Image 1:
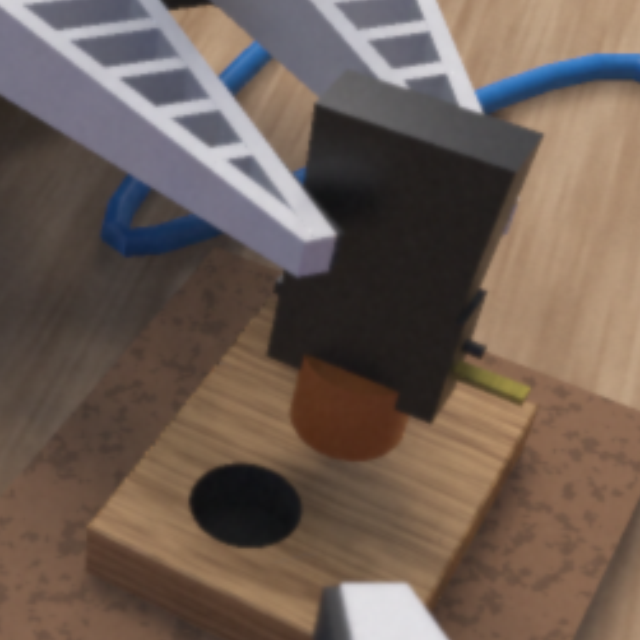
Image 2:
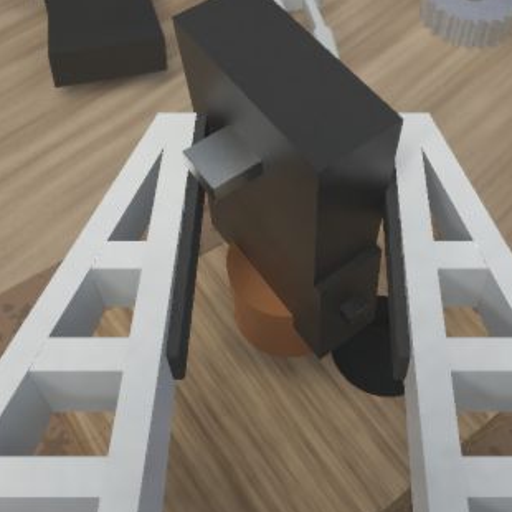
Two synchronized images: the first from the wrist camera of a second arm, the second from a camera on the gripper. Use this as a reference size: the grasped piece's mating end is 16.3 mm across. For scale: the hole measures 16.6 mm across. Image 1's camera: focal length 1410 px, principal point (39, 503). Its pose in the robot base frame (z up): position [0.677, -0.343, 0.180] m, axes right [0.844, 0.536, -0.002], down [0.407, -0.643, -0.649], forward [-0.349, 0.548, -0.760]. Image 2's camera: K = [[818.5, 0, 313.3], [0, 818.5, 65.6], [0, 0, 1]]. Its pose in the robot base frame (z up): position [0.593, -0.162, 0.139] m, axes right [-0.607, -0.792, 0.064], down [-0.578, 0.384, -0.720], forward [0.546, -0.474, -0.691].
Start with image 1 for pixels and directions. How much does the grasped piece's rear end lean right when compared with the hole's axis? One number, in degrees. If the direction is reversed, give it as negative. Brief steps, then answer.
Tip at (345, 423)
30 mm back along its center line: (392, 251)
If it were straight, that would be at (384, 260)
The difference has a component of 6.6 px right
At about 8.02 px/mm, that's 6.6 / 8.02 = 0.8 mm
Its rear end leans asin(0.8 / 30) = 2° that way, so its tip points left
Answer: +2

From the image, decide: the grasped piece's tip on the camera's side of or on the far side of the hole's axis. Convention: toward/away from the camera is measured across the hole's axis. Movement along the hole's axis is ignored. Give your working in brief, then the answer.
Image 1: tip at (345, 423), hole at (245, 504)
Image 2: tip at (290, 304), hole at (383, 343)
Let g be the gap along the axis, d the offset away from image 1's camera, and s the offset to the right in image 1
s ≈ 11.7 mm
In image 1 it looks 13.7 mm out along the axis: 0.66 g + 0.75 d - 0.03 s = 13.7
In image 2 it looks 1.4 mm out along the axis: 0.48 g - 0.83 d + 0.28 s = 1.4
Solving: g = 11.3 mm, d = 8.8 mm
Answer: far side

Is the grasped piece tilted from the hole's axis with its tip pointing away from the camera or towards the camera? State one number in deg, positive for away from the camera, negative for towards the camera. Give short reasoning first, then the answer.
Tip at (345, 423)
30 mm back along its center line: (392, 251)
If it were straight, that would be at (384, 260)
The difference has a component of 10.8 px away from the camera
At about 4.97 px/mm, that's 10.8 / 4.97 = 2.2 mm
Its rear end leans asin(2.2 / 30) = 4° that way, so its tip points towards the camera
Answer: -4
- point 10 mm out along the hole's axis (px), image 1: (253, 458)
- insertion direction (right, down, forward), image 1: [0.00, 0.65, 0.76]
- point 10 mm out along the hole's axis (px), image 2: (392, 310)
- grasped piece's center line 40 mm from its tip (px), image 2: (283, 124)
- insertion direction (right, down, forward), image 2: [-0.06, 0.72, 0.69]
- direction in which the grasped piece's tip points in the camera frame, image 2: [0.00, 0.69, 0.72]
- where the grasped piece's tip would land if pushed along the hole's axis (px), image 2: (287, 343)
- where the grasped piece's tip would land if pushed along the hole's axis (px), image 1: (333, 476)

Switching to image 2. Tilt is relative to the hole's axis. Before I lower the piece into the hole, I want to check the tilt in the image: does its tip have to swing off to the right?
No

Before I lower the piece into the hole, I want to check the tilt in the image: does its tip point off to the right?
Yes
